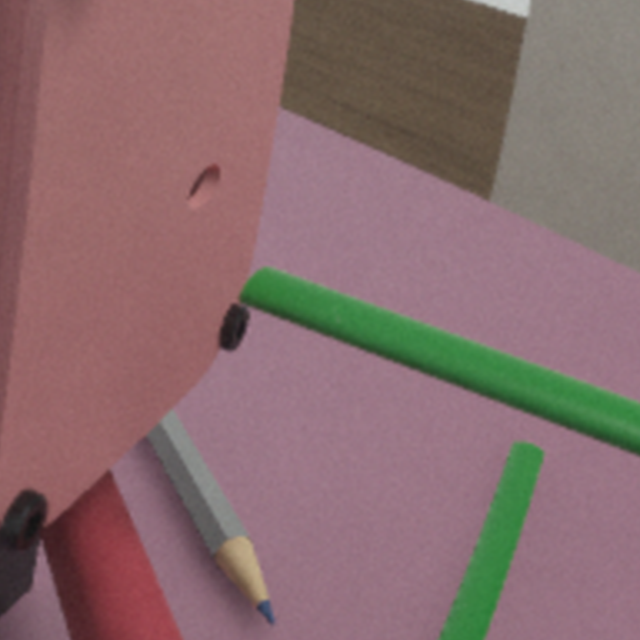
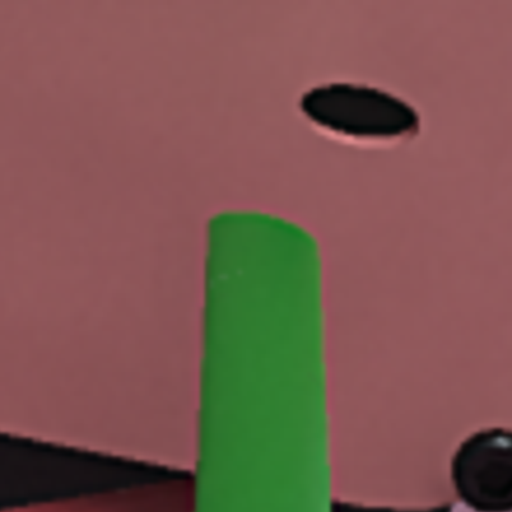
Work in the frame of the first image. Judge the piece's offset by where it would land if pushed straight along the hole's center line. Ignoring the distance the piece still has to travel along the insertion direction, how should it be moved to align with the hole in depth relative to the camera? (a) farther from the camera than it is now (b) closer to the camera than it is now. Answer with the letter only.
a
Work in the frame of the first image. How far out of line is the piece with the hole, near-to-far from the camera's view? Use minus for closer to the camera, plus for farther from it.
-3.2 mm
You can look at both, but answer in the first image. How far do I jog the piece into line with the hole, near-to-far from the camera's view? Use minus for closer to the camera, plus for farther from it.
+3.2 mm
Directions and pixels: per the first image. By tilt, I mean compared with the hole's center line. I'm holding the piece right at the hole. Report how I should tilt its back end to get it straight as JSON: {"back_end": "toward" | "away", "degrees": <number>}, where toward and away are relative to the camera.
{"back_end": "away", "degrees": 5}
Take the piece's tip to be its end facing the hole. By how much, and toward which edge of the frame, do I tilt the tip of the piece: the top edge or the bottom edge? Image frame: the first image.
2° toward the bottom edge
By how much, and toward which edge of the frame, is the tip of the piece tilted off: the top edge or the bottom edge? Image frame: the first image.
2° toward the top edge
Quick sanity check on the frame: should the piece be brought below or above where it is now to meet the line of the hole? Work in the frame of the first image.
Above
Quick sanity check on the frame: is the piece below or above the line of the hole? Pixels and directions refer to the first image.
Below
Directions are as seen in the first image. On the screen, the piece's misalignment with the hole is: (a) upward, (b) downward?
(b) downward
